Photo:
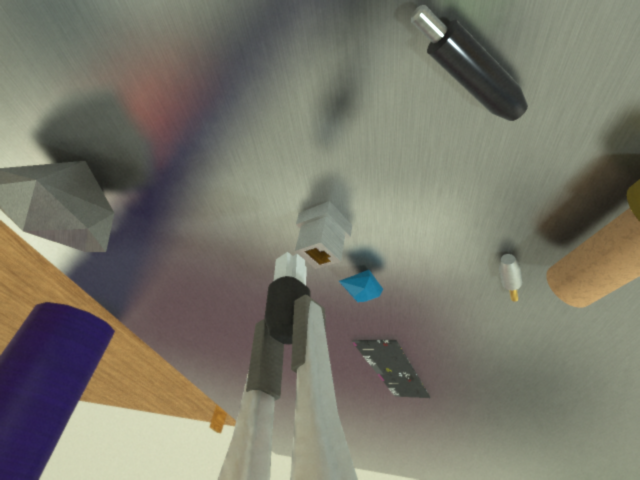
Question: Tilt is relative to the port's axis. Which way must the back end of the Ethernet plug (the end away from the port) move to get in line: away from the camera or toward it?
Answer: Away from the camera

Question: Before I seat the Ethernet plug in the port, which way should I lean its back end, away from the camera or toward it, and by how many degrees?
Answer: Away from the camera, by 13 degrees.

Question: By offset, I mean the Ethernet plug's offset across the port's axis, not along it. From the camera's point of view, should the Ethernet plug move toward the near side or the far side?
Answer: Toward the far side.

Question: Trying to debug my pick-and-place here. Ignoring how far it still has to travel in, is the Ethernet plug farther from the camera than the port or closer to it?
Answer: Closer

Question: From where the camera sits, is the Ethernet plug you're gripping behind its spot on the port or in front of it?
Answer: In front

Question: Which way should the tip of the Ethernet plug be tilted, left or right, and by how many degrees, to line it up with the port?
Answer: Right, 8 degrees

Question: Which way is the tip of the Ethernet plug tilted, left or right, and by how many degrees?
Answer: Left, 8 degrees

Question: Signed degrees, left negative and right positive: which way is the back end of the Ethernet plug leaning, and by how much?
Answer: +8°

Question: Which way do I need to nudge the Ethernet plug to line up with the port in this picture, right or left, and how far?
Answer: Right, 10.9 mm

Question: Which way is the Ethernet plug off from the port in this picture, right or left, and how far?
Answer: Left, 10.9 mm

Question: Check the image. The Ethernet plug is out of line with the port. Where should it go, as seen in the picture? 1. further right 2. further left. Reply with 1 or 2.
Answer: 1
